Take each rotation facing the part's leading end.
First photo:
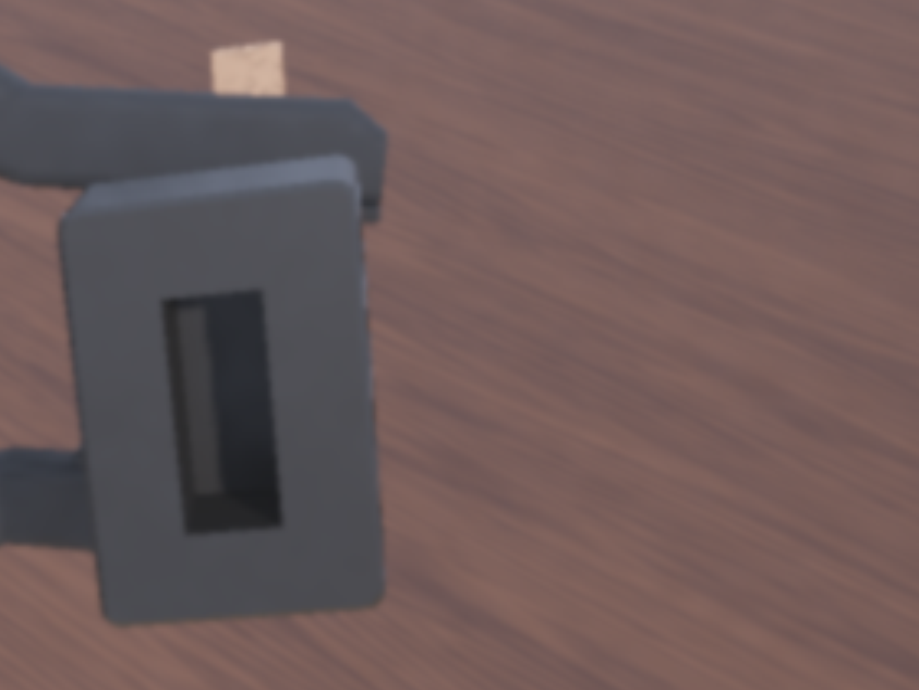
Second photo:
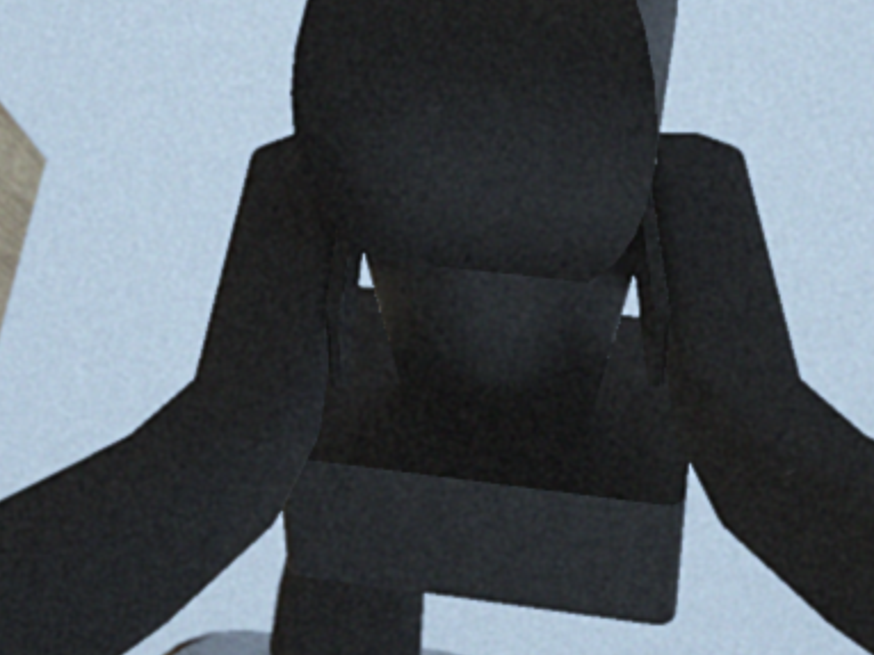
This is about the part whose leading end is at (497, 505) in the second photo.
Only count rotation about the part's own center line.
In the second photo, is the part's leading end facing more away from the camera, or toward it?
away
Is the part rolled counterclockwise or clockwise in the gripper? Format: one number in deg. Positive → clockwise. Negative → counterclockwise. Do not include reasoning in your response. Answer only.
-9.8
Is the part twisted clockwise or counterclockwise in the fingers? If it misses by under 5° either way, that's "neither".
counterclockwise
